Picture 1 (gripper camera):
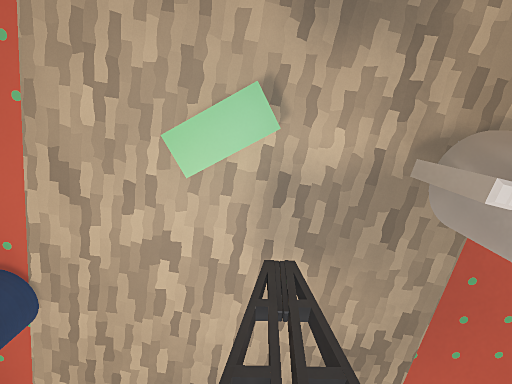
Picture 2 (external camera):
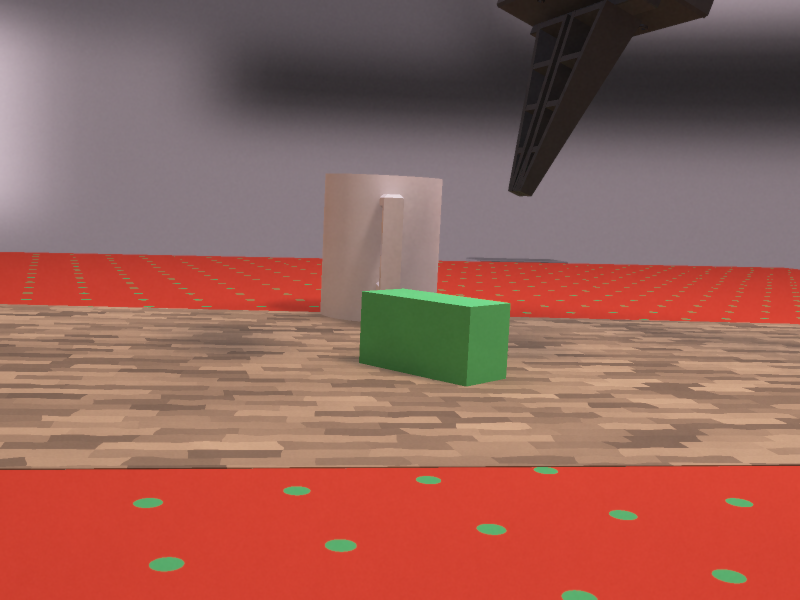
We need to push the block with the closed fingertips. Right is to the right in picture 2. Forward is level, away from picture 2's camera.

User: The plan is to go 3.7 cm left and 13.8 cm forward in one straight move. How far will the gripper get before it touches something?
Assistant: About 12.4 cm
